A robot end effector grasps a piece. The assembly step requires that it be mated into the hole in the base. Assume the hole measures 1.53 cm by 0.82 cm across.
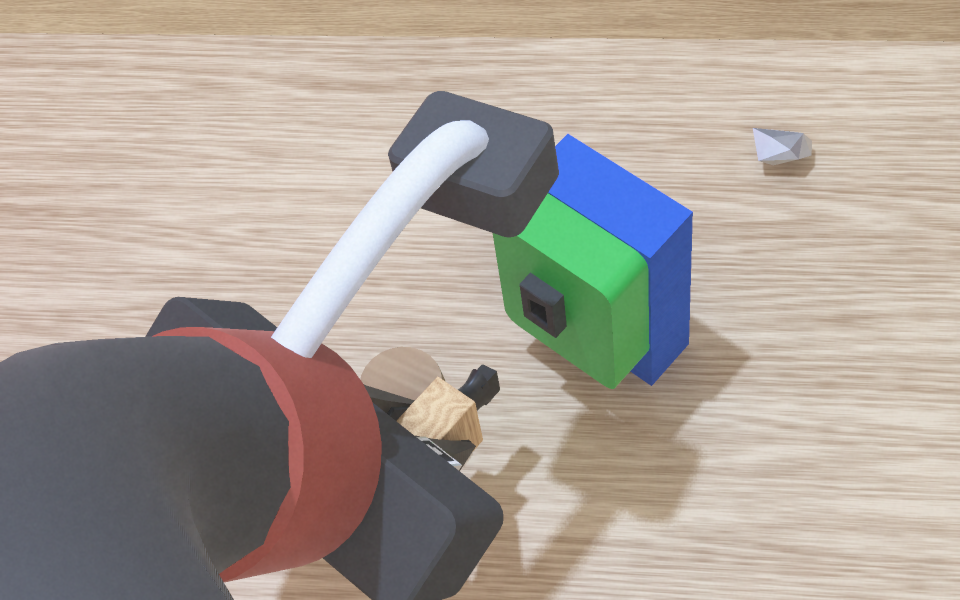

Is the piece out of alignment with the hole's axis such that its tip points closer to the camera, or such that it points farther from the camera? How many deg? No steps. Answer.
farther, 1.6°
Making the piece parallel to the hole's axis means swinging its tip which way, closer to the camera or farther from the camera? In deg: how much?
closer, 1.6°
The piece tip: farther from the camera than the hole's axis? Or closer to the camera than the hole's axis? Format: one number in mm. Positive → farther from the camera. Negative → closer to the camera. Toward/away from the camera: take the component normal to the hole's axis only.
8.1
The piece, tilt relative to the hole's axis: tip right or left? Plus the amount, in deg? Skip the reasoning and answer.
left, 0.8°
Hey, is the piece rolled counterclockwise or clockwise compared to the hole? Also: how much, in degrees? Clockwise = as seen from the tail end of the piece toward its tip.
counterclockwise, 1.5°
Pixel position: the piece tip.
(491, 375)
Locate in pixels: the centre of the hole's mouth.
(537, 311)
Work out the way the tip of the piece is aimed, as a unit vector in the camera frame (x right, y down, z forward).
[0.64, -0.68, 0.36]
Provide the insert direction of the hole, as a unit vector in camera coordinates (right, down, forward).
[0.65, -0.68, 0.34]
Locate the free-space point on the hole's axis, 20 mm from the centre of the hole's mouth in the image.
(504, 347)
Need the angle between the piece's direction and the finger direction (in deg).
56.8°
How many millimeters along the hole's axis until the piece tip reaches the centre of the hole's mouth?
29.4 mm
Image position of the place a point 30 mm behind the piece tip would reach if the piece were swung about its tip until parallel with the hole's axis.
(440, 429)
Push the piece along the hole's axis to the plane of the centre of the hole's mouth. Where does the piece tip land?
(539, 323)
